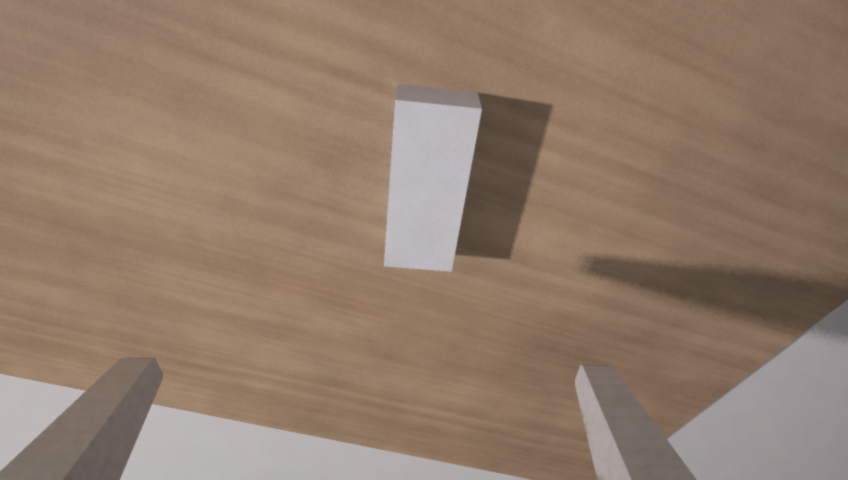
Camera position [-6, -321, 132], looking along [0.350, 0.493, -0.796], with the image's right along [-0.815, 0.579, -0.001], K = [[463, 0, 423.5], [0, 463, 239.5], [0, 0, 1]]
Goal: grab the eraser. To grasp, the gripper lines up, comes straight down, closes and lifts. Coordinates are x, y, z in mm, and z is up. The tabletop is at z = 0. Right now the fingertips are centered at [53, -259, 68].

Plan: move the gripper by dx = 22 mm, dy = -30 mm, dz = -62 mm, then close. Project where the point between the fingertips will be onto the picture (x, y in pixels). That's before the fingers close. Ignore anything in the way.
[272, 182]

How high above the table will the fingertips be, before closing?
5 mm

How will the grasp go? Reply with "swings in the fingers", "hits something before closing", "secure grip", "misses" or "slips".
hits something before closing

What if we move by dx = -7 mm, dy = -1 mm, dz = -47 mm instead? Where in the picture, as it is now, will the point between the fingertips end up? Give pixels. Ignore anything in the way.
[401, 228]

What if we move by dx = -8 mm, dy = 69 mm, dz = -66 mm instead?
[509, 313]

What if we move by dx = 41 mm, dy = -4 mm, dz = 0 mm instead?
[233, 420]

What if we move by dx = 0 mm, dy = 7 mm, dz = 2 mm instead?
[388, 394]
